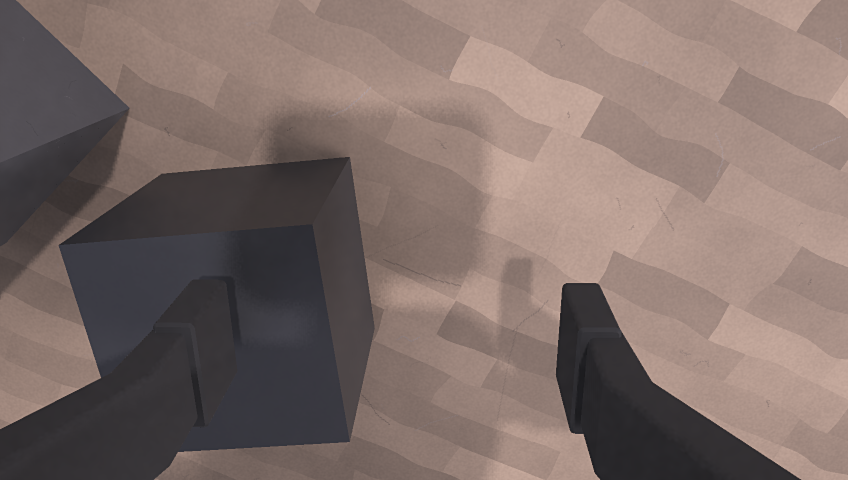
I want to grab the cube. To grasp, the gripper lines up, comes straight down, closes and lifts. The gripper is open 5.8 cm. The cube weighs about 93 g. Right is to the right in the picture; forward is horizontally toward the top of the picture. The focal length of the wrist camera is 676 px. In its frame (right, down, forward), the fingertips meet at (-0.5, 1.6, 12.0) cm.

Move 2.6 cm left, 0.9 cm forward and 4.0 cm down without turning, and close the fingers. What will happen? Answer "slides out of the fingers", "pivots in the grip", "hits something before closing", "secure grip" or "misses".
hits something before closing

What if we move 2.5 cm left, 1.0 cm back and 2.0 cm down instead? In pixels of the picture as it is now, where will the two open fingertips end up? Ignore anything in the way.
(147, 319) and (419, 322)

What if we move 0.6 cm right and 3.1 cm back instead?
(279, 467) and (578, 473)

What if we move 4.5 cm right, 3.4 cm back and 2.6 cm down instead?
(473, 407) and (728, 411)

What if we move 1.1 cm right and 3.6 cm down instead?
(328, 252) and (585, 253)

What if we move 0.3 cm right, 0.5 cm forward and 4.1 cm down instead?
(298, 220) and (549, 222)

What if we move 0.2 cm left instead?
(219, 327) and (544, 330)

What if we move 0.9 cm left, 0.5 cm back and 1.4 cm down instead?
(213, 314) and (501, 317)
